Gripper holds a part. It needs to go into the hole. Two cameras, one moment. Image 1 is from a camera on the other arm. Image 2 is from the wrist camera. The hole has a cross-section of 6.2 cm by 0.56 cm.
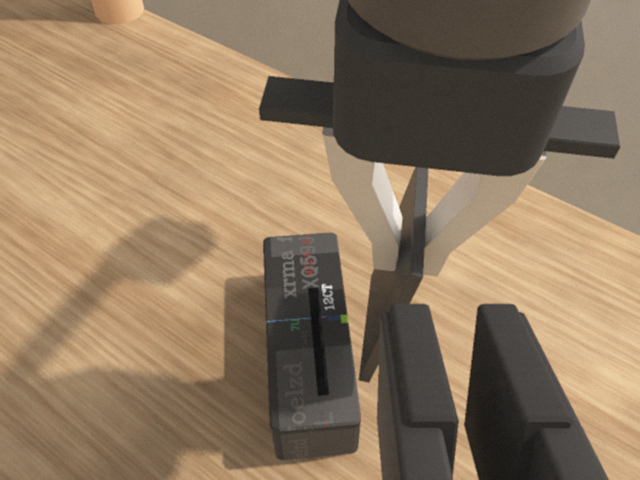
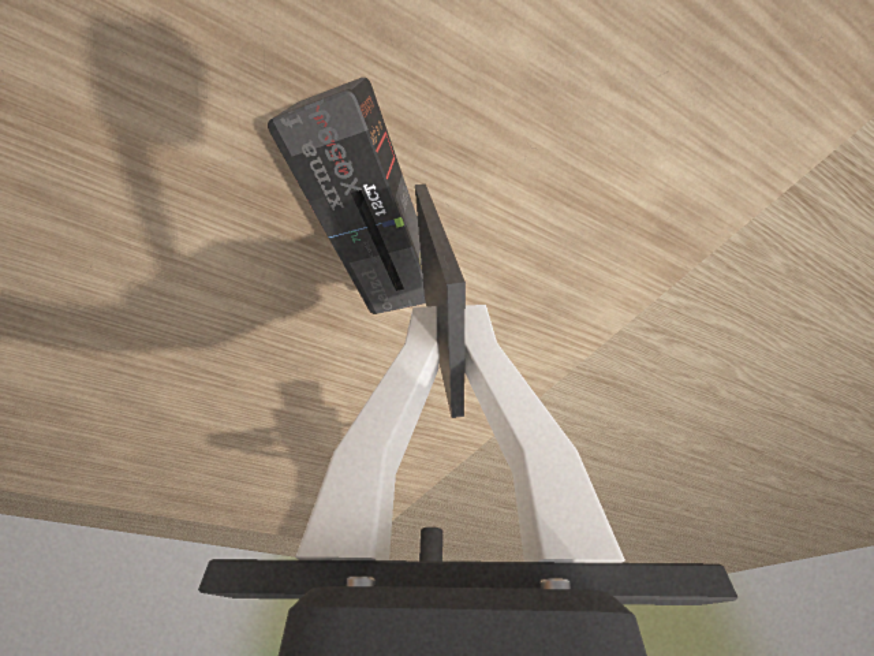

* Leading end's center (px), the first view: [370, 326]
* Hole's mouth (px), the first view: [318, 338]
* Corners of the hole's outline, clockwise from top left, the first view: [307, 287], [318, 287], [329, 395], [317, 396]
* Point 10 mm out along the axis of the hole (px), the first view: [317, 327]
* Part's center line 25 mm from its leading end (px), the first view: [382, 297]
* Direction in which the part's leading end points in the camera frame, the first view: [-0.19, 0.63, 0.75]
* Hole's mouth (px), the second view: [380, 246]
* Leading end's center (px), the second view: [424, 246]
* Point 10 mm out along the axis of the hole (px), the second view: [377, 255]
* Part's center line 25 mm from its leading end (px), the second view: [431, 271]
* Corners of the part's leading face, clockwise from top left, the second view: [414, 184], [425, 183], [433, 295], [424, 296]
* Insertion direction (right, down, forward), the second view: [0.04, -0.69, 0.72]
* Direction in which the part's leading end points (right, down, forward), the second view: [-0.14, -0.64, 0.75]
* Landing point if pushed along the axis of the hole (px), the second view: [425, 236]
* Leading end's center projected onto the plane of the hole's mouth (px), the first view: [369, 336]
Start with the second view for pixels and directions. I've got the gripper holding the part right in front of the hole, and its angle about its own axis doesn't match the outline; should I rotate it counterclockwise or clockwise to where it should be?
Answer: Rotate it 14° counterclockwise.
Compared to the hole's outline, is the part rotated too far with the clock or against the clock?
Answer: with
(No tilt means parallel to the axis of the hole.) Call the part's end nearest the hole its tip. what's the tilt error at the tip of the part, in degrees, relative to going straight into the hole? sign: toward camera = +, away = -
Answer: -5°
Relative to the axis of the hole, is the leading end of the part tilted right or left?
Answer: Left
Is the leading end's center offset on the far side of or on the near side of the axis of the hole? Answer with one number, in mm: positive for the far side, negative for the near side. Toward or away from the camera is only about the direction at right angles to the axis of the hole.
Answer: -12
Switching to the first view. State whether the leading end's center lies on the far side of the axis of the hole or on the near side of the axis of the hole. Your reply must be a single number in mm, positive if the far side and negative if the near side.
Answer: 2
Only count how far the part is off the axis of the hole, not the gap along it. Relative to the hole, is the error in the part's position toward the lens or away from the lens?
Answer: Away from the lens
